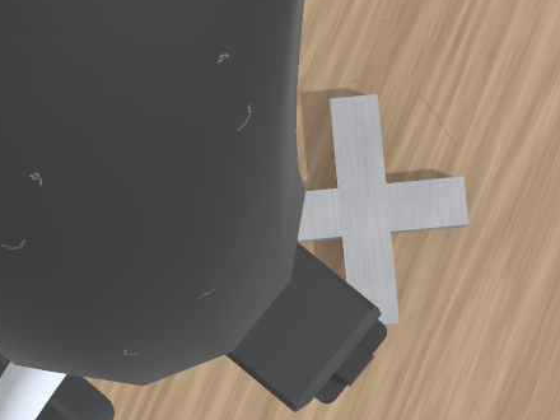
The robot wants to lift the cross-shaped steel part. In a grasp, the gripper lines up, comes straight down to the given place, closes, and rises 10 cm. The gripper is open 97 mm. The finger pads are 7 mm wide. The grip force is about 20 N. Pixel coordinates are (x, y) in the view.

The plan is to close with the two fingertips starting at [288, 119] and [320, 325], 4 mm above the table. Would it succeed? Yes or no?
Yes
